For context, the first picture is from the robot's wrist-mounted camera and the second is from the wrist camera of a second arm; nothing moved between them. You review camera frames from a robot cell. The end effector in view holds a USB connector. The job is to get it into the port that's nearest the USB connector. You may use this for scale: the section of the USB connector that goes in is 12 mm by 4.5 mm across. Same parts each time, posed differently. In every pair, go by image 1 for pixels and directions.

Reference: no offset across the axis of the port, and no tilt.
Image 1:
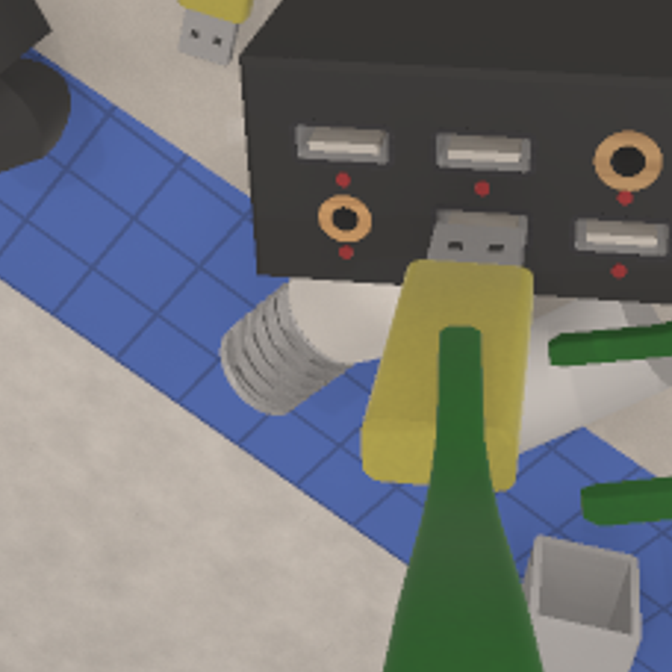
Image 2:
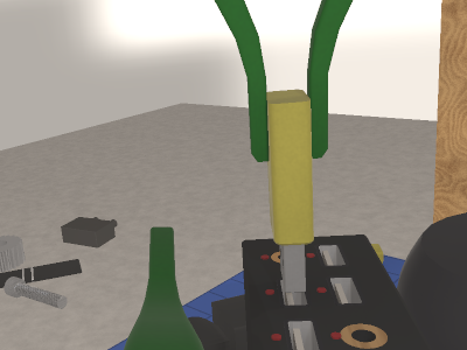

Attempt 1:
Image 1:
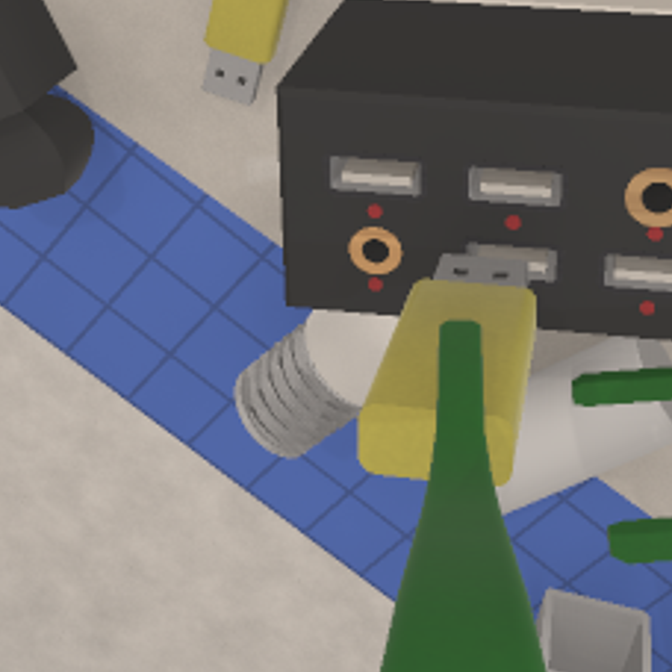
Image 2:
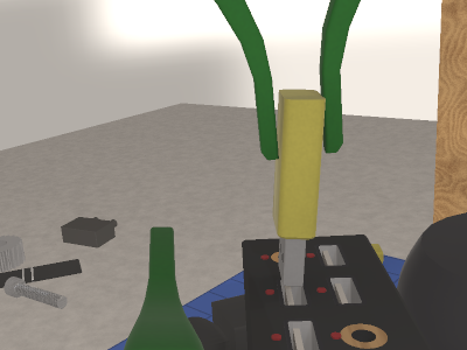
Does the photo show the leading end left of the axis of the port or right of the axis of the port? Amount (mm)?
3 mm left
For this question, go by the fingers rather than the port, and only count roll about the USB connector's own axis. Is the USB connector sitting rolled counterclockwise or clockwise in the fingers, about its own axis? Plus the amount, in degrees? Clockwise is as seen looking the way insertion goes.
0.1° counterclockwise
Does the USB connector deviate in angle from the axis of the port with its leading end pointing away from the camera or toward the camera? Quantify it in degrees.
4.9° away
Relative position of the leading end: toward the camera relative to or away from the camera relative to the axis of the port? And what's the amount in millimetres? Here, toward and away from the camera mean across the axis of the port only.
1 mm away
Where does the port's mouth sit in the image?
[511, 262]
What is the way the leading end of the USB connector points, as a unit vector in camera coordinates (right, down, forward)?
[0.14, -0.30, 0.94]

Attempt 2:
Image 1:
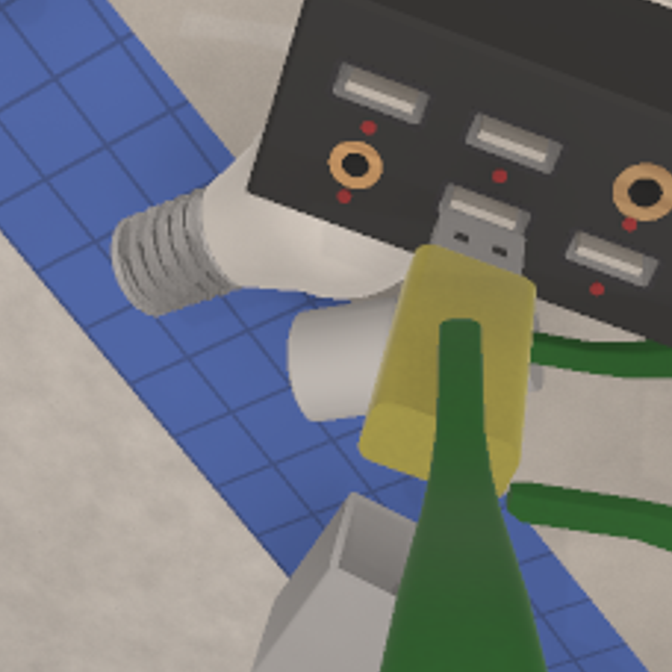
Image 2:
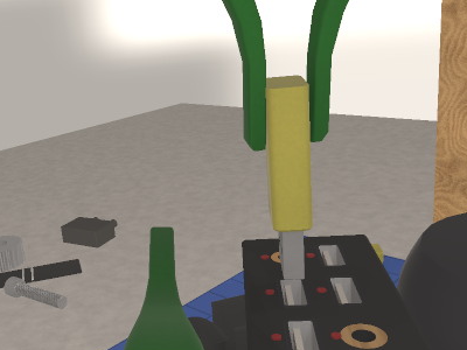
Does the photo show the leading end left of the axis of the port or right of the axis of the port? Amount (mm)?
0 mm
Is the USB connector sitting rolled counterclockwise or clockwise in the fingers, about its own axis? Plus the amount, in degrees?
19.0° clockwise
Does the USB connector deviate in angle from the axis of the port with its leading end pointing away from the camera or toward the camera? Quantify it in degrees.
0.3° toward
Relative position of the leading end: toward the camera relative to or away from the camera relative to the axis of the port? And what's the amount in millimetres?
0 mm
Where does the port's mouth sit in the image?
[484, 212]
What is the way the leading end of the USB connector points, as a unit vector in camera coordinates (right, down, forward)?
[0.11, -0.44, 0.89]
